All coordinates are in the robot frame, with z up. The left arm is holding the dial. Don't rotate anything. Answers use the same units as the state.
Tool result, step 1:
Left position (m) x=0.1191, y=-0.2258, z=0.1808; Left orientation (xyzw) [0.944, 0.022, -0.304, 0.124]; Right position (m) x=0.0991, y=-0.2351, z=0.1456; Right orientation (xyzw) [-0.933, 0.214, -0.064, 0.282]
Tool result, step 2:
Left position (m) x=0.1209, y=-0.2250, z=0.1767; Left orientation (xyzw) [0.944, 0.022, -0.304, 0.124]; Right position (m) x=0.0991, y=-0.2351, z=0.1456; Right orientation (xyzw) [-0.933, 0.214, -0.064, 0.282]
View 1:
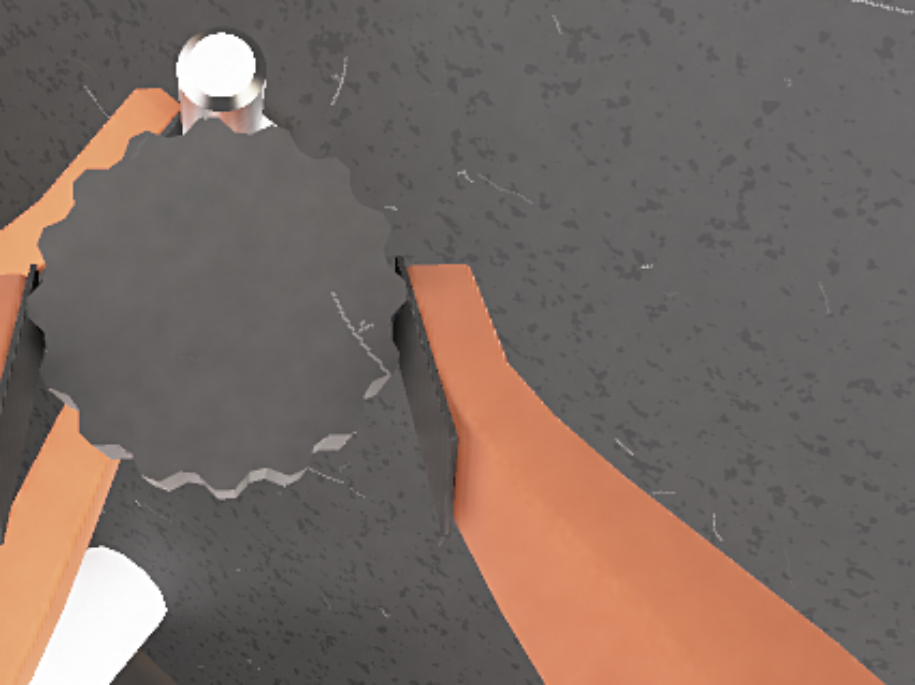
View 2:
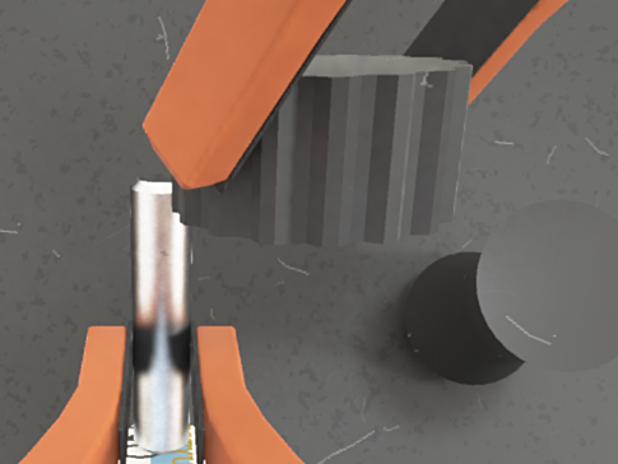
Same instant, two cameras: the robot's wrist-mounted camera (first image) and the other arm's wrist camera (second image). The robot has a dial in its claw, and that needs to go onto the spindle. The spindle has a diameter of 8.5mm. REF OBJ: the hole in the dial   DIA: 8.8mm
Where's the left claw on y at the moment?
-0.2250

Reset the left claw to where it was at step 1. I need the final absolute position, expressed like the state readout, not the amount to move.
x=0.1191, y=-0.2258, z=0.1808
